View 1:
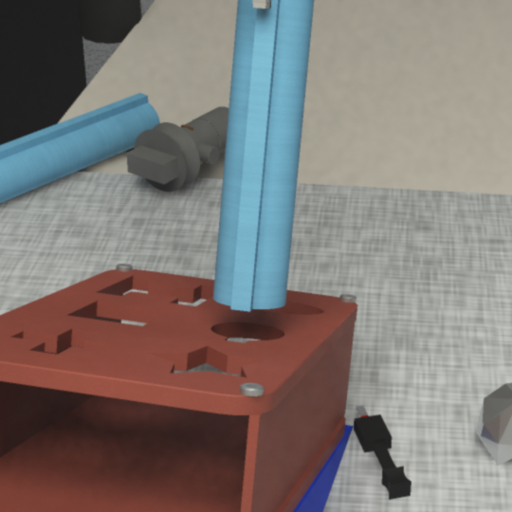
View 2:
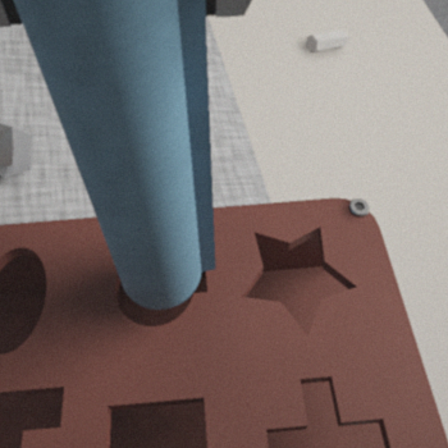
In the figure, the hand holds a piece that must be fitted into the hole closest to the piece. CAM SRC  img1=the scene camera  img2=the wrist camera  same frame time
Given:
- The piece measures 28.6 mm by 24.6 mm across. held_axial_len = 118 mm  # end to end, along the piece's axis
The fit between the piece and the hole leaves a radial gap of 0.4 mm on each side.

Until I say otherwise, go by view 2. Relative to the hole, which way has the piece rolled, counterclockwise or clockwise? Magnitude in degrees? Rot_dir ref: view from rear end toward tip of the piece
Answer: 5° counterclockwise
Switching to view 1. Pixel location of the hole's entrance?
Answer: (247, 331)
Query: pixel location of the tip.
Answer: (249, 300)
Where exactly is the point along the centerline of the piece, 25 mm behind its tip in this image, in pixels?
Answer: (255, 228)
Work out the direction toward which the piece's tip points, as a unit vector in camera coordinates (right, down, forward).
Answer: [-0.11, 0.98, 0.18]
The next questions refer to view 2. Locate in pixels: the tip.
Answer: (161, 268)
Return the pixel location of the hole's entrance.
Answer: (154, 285)
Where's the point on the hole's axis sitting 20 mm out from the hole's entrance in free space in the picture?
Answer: (147, 258)
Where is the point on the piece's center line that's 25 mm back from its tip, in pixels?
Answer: (152, 229)
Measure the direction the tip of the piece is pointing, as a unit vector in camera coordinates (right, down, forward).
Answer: [0.03, 0.65, 0.76]
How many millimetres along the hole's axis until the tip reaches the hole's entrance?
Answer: 11.5 mm
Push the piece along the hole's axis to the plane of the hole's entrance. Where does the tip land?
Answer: (164, 283)
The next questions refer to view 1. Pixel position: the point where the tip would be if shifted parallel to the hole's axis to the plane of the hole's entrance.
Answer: (246, 333)
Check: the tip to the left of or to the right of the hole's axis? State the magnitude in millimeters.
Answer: 0.4 mm left
